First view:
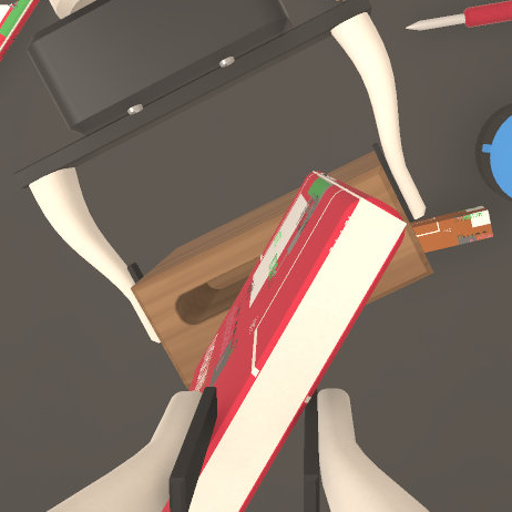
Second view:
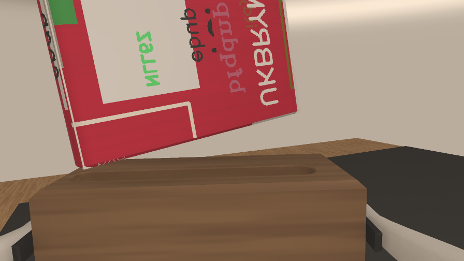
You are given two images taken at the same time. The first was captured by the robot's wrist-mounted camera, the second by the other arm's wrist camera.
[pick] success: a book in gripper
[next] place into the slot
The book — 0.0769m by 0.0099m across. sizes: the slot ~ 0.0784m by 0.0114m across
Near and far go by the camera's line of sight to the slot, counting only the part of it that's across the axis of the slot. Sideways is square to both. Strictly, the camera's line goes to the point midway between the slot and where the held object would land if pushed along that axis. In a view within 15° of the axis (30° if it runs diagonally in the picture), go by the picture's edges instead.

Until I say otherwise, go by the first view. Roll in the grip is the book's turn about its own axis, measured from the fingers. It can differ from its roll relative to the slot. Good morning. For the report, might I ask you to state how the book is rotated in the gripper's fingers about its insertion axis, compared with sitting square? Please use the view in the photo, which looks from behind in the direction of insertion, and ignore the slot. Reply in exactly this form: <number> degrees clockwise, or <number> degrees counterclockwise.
30 degrees clockwise
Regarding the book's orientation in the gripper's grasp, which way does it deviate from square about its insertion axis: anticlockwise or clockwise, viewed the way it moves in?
Clockwise
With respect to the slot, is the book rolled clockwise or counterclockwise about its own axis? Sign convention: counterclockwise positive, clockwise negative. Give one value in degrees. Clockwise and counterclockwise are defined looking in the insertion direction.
33
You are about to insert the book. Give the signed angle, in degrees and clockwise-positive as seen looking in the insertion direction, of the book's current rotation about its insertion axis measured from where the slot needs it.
-33°
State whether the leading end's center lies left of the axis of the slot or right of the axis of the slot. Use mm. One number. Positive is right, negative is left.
-3
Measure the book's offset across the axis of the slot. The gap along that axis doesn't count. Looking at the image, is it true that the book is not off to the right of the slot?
Yes
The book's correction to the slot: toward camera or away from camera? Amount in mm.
Toward camera, 3 mm.
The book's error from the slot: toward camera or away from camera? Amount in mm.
Away from camera, 3 mm.
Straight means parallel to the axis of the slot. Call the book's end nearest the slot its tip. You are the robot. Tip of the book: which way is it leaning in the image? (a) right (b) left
b
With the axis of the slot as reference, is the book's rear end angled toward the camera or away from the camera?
Toward
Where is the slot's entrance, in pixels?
(282, 265)
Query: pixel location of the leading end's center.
(264, 280)
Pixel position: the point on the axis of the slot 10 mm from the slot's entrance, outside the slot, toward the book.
(278, 272)
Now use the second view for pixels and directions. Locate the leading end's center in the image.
(207, 134)
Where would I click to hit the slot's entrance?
(194, 172)
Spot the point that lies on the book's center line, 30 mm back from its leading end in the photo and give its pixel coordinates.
(190, 39)
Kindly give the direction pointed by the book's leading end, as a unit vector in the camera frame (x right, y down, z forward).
[0.16, 0.98, 0.13]
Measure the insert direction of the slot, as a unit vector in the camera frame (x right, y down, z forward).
[0.02, 0.99, 0.12]
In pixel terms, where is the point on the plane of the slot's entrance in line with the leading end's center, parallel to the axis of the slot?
(208, 172)
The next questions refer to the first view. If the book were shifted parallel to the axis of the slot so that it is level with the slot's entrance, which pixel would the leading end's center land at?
(269, 270)
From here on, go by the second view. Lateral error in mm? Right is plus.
5 mm
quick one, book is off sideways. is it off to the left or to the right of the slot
to the right
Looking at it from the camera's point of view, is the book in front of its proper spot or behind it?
front
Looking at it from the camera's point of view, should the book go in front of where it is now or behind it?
behind
